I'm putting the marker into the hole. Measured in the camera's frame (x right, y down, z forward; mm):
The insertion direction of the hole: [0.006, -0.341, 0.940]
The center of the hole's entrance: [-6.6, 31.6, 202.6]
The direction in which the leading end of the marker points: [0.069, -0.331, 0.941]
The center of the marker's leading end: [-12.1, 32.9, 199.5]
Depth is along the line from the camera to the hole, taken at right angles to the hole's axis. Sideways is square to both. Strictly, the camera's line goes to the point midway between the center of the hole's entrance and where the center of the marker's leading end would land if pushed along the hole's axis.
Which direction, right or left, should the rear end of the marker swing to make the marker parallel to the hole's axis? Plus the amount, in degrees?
4° right
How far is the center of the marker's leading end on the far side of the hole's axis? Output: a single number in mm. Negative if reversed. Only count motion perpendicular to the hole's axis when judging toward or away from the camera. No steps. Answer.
0.7
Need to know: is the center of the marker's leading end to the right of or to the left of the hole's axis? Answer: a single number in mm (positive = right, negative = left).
-5.5
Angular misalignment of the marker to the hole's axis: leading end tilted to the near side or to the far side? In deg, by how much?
0°
